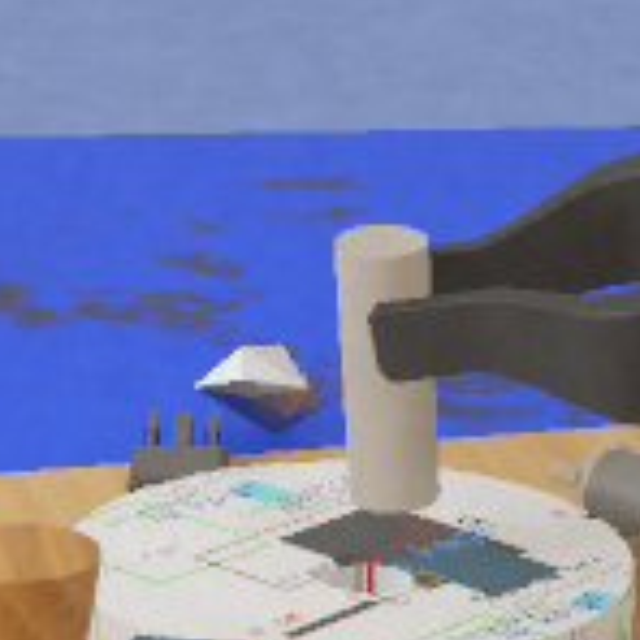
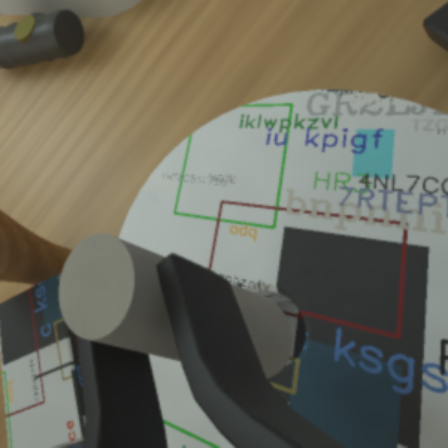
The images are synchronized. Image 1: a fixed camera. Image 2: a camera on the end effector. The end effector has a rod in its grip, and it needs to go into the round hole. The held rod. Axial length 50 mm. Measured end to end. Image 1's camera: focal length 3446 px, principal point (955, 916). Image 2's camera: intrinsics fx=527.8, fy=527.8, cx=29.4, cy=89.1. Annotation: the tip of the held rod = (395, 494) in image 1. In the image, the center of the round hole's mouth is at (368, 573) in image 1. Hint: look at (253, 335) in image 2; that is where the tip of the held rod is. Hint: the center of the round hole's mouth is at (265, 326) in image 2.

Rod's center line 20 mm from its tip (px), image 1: (389, 394)
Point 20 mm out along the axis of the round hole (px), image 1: (368, 472)
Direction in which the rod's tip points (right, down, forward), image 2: [0.75, 0.41, 0.52]
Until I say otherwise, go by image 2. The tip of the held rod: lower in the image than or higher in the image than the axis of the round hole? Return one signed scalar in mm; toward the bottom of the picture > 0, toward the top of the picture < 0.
+3
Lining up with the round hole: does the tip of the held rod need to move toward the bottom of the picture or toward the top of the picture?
Up
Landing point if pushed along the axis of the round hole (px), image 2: (281, 345)
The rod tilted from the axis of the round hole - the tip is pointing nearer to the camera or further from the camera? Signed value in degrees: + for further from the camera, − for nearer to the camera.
-5.4
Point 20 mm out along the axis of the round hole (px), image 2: (226, 311)
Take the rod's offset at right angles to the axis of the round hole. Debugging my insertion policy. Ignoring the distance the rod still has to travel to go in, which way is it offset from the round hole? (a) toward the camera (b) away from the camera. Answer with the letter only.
a
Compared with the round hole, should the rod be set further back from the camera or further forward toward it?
Further back
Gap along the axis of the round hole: 15 mm
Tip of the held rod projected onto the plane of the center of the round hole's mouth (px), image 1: (394, 571)
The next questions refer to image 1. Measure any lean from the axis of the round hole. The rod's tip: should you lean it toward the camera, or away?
toward
